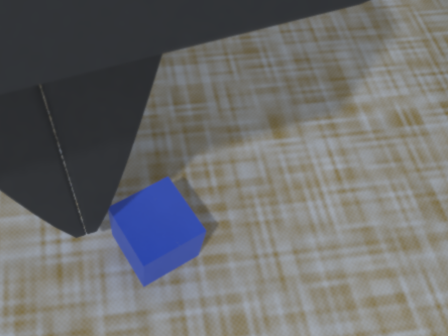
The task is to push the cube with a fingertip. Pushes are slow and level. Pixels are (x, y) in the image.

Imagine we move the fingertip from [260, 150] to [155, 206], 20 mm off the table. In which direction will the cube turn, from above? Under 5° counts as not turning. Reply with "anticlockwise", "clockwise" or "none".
anticlockwise
